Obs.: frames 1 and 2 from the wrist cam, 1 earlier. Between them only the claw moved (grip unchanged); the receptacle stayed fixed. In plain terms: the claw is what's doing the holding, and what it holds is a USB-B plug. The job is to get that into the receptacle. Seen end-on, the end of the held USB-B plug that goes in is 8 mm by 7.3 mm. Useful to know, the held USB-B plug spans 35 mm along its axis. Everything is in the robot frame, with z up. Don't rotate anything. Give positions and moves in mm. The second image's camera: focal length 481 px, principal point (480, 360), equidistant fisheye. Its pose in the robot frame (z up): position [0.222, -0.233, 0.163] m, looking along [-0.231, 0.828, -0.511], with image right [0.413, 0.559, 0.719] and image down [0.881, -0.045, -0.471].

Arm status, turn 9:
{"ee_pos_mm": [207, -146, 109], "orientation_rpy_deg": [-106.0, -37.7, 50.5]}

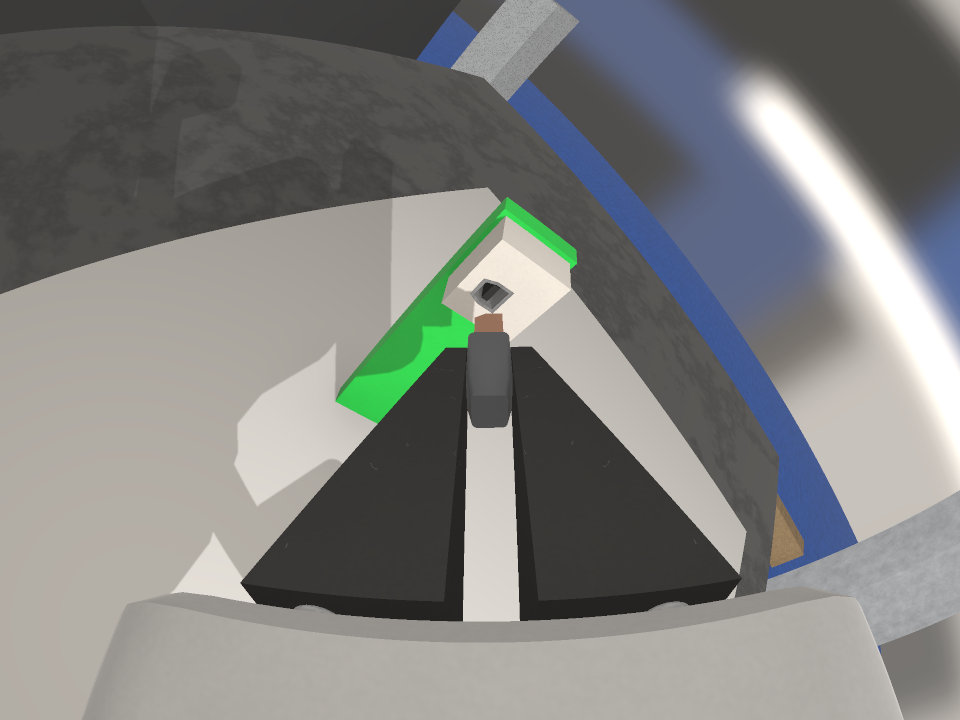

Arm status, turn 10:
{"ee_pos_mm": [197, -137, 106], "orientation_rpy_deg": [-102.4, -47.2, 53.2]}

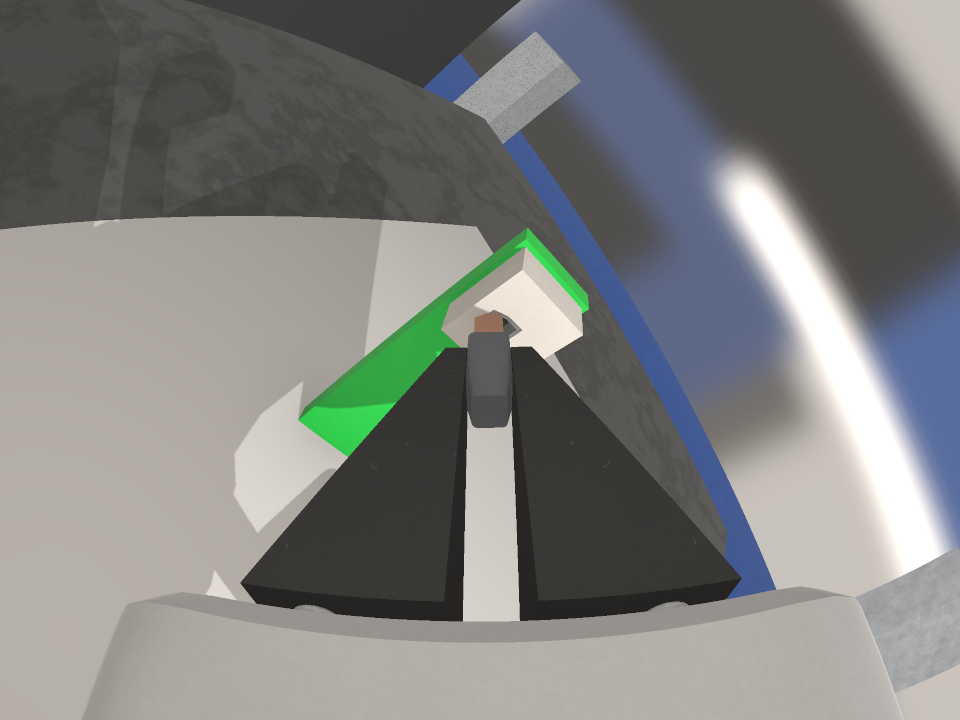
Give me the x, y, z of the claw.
[197, -137, 106]
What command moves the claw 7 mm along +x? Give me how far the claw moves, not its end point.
[7, 0, 0]
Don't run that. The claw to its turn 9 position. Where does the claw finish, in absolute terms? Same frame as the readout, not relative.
[207, -146, 109]
